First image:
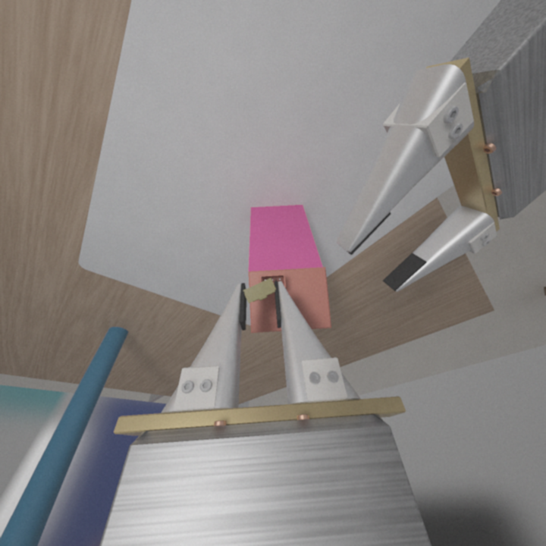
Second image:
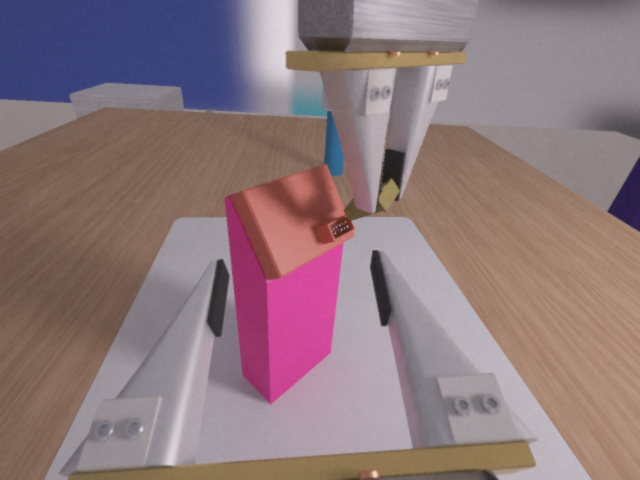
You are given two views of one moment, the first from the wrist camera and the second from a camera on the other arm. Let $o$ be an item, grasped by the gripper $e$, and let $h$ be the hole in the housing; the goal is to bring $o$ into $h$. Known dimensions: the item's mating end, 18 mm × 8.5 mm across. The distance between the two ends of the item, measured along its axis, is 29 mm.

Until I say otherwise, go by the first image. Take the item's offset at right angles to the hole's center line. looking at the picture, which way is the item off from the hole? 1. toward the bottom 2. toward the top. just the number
1
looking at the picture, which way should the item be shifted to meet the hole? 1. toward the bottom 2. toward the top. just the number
2
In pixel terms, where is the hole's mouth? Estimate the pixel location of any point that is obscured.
(272, 281)
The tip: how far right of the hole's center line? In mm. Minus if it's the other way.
-9
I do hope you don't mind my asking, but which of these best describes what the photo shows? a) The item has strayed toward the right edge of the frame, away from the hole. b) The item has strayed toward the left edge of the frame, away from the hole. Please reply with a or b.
b
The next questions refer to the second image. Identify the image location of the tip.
(353, 207)
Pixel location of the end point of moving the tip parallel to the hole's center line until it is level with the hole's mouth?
(346, 209)
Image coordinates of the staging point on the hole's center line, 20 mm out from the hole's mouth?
(365, 220)
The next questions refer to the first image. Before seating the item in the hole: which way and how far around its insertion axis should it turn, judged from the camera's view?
clockwise 20.8°
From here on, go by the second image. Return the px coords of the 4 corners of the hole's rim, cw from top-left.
(329, 225), (348, 215), (354, 228), (335, 239)
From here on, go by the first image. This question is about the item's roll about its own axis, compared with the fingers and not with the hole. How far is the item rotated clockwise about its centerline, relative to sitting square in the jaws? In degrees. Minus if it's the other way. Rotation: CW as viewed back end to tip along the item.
-20.8
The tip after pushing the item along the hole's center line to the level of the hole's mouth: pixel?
(261, 292)
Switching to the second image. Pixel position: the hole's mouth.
(342, 227)
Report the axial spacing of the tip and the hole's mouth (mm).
6 mm
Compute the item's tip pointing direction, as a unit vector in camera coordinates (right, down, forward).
[-0.62, 0.17, 0.77]
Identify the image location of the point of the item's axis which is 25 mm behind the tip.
(384, 196)
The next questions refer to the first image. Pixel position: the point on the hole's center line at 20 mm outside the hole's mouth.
(273, 278)
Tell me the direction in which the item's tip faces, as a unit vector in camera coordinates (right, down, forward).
[-0.02, 0.13, 0.99]
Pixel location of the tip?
(261, 292)
